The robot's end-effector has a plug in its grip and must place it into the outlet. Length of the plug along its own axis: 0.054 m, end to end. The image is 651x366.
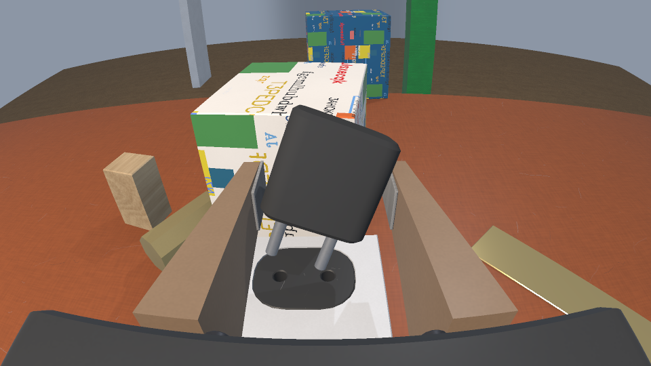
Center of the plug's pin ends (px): (295, 261)
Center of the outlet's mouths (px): (303, 275)
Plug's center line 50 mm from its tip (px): (343, 133)
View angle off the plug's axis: 60.9 deg
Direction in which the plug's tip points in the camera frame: [-0.34, 0.90, 0.28]
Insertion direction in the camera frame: [0.03, 0.82, 0.58]
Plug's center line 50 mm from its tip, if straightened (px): (281, 140)
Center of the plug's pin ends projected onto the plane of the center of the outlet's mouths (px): (297, 279)
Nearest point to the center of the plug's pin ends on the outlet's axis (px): (301, 257)
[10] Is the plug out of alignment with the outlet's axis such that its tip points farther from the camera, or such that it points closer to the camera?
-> Closer
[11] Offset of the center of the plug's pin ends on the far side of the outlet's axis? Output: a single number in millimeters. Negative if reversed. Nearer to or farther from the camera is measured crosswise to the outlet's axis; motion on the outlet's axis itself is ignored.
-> -1.7
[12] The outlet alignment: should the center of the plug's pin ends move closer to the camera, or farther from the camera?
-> Farther
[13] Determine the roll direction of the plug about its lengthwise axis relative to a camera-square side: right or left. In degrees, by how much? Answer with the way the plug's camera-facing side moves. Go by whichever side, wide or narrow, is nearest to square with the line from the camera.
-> Right, 9.0 deg
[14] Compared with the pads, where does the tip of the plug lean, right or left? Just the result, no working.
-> Left
